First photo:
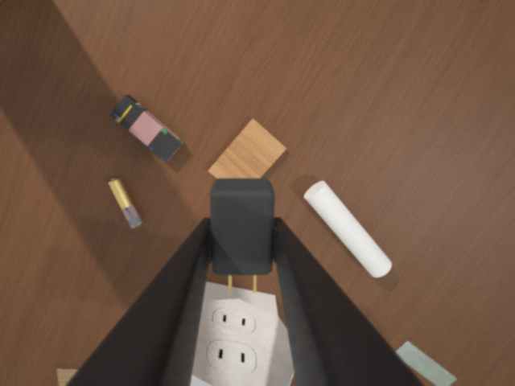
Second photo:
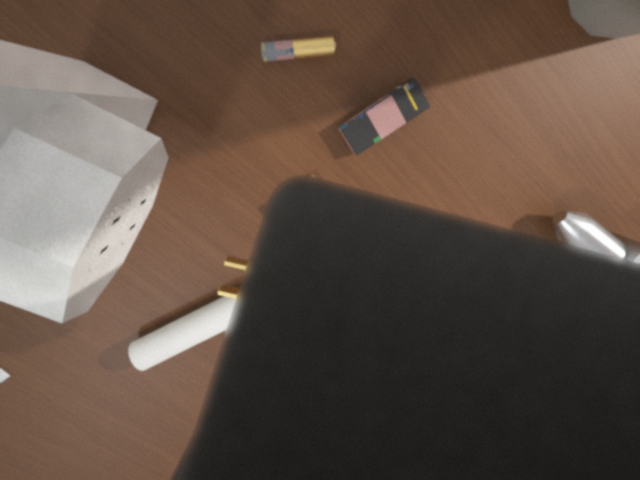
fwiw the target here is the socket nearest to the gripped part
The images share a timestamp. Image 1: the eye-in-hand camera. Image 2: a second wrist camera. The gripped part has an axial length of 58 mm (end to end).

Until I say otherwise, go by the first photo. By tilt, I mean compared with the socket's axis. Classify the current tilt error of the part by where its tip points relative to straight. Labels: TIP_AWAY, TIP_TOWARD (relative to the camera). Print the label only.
TIP_AWAY
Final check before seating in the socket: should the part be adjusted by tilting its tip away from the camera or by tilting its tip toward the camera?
It should be adjusted by tilting its tip 5° toward the camera.
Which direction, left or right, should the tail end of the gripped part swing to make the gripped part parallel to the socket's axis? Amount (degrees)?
right, 12°
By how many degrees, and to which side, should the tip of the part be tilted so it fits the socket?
12° to the left
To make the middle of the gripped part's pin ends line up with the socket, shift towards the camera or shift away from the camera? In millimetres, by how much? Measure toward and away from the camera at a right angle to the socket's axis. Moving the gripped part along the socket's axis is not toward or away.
away, 1.7 mm
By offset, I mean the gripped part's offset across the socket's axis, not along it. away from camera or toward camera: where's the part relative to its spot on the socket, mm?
toward camera, 1.7 mm
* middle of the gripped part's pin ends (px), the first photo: (242, 290)
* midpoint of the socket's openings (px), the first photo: (231, 355)
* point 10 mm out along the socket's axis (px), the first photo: (235, 341)
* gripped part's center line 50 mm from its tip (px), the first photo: (242, 200)
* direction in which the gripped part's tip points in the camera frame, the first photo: [-0.01, 0.95, 0.31]
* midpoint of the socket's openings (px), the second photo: (110, 235)
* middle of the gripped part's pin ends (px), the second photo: (222, 274)
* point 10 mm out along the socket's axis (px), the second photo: (136, 246)
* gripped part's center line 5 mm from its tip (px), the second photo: (234, 277)
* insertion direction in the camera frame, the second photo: [-0.88, -0.43, -0.23]
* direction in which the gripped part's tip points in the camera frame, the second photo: [-0.96, -0.24, -0.13]
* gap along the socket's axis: 42.9 mm
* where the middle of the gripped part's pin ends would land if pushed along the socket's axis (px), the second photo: (112, 227)
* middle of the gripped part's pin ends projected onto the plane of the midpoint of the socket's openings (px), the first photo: (225, 356)
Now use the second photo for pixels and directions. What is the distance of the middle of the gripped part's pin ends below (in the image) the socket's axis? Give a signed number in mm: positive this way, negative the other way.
-2.9
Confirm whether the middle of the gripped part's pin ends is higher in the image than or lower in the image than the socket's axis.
higher
